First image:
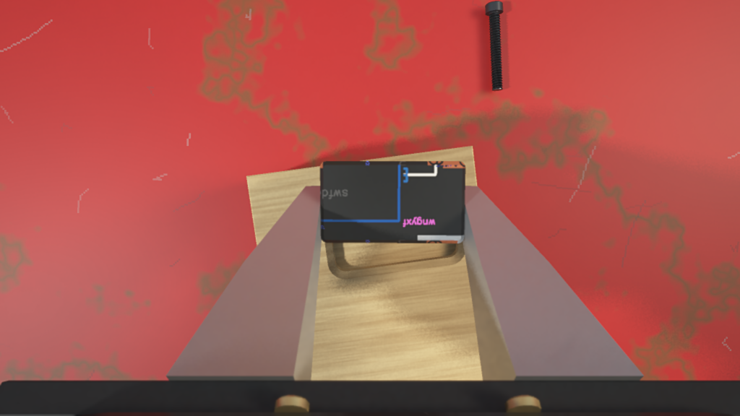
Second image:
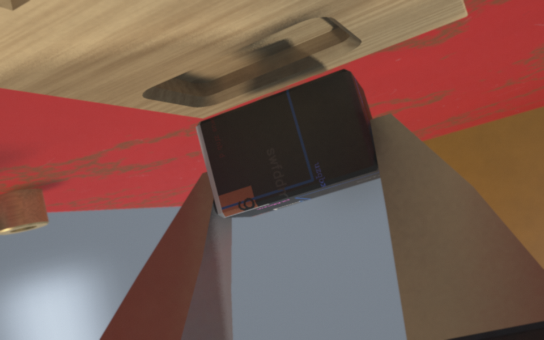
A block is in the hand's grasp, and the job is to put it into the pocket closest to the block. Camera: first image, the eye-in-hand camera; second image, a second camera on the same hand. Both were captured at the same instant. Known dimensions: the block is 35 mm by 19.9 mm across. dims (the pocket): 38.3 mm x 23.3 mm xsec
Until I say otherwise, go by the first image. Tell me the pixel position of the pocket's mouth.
(393, 227)

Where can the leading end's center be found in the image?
(390, 195)

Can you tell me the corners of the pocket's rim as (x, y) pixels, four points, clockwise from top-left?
(325, 198), (451, 181), (460, 257), (335, 273)

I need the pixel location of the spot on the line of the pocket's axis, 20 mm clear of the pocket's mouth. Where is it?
(397, 236)

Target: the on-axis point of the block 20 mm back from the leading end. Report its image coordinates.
(392, 202)

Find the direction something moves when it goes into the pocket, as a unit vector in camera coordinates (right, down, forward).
[-0.01, -0.07, 1.00]

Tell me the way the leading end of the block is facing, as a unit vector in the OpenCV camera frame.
[0.02, -0.11, 0.99]

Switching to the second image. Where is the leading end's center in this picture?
(281, 104)

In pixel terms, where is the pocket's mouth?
(253, 69)

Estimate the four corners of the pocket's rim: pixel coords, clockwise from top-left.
(145, 93), (318, 19), (355, 46), (207, 105)

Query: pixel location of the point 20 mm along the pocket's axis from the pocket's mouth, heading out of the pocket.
(278, 162)

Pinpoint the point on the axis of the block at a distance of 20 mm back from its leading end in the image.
(305, 190)

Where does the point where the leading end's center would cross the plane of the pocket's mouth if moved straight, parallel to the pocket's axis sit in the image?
(273, 77)

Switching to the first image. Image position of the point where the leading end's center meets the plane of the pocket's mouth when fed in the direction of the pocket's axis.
(388, 195)

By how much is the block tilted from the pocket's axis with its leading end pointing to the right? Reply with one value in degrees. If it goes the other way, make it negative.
1.3

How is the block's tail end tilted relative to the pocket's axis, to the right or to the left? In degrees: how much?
left, 1.3°

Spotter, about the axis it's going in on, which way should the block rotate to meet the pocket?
Counterclockwise

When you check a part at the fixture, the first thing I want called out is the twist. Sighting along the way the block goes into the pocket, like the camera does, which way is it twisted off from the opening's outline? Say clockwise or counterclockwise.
clockwise

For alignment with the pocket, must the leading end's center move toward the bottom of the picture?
yes

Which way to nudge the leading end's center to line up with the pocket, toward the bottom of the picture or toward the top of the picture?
down

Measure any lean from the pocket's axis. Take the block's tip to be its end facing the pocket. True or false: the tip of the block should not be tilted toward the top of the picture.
True

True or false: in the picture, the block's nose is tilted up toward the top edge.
True
